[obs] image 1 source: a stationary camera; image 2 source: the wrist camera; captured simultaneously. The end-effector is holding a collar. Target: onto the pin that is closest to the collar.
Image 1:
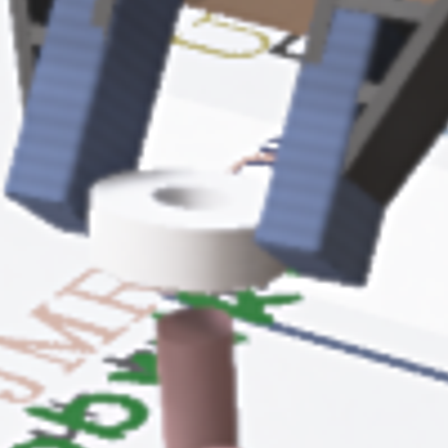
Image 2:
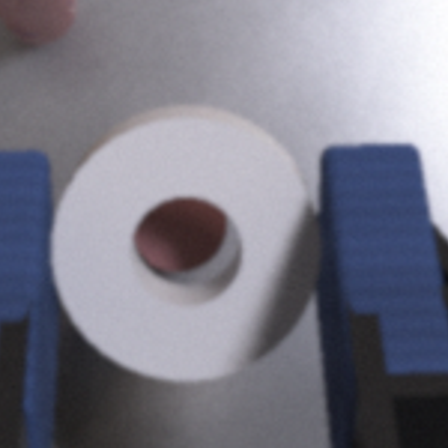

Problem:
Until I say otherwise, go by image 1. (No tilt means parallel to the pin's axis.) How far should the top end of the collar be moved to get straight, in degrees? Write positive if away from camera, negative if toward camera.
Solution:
-11°
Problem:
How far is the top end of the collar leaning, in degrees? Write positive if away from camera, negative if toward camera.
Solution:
+11°
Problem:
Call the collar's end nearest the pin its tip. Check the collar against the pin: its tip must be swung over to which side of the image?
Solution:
Right
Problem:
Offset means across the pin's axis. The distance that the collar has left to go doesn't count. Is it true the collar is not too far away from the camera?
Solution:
No
